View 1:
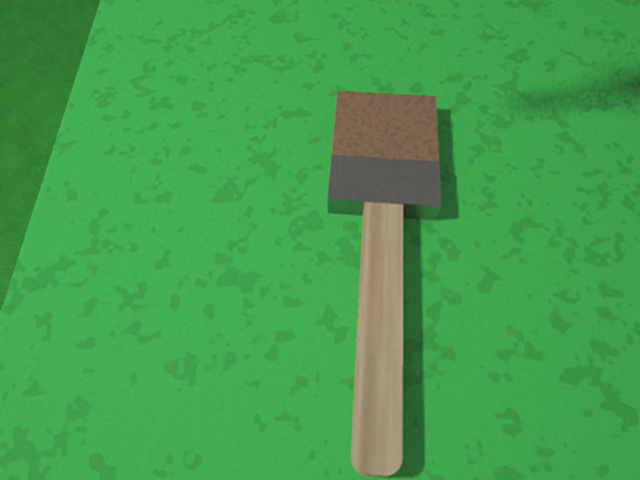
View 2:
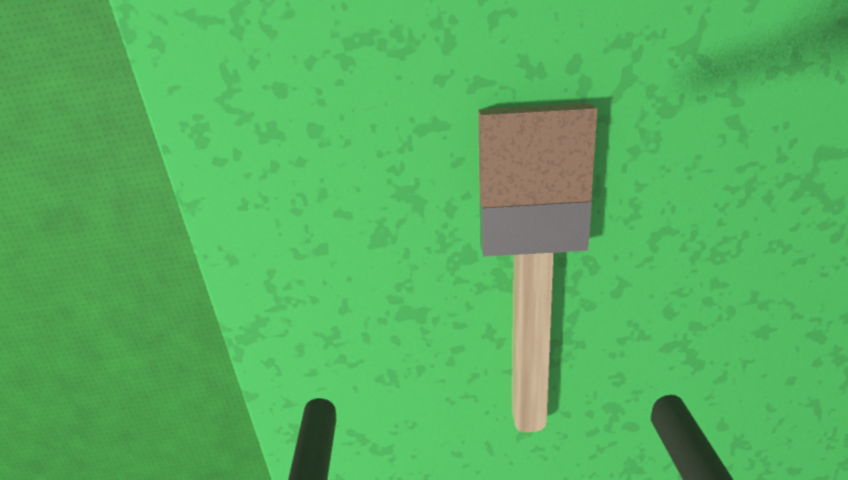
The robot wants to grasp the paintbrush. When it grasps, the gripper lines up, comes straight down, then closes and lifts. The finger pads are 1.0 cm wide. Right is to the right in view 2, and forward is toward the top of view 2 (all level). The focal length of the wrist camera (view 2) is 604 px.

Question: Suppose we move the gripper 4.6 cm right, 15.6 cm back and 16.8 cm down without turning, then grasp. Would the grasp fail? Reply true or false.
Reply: true

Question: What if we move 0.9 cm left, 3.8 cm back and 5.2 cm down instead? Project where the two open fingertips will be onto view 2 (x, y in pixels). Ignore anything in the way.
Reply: (333, 399) and (550, 396)

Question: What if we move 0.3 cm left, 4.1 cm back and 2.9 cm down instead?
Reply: (343, 457) and (583, 454)

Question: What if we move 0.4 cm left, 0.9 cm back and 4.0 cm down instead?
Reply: (338, 347) and (582, 345)

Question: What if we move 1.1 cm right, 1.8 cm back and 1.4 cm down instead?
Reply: (386, 430) and (659, 427)
